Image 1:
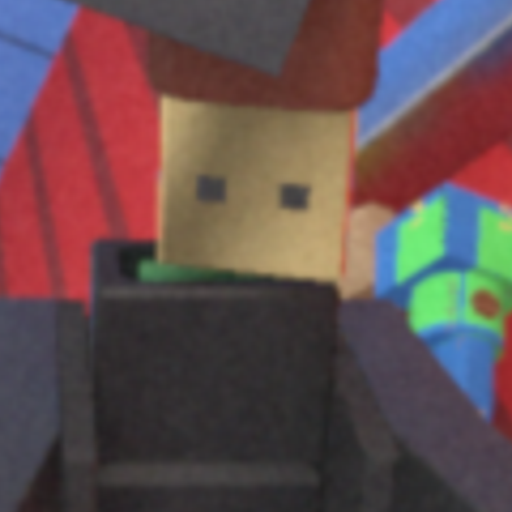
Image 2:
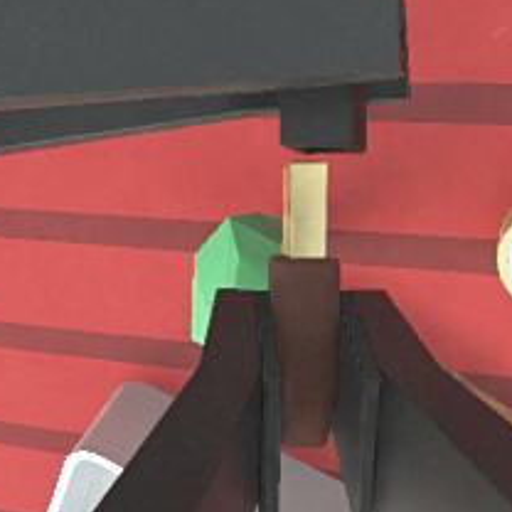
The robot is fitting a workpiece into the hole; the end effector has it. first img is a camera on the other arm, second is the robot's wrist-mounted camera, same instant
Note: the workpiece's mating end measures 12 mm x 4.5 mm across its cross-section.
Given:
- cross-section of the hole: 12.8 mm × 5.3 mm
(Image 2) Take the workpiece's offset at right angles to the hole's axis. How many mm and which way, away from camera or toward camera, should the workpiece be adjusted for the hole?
2.8 mm toward the camera.

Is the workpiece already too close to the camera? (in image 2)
No

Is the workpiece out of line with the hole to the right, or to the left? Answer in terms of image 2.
left

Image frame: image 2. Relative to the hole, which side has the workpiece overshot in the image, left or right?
Left

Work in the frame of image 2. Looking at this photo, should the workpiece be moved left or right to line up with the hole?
It should be moved right.
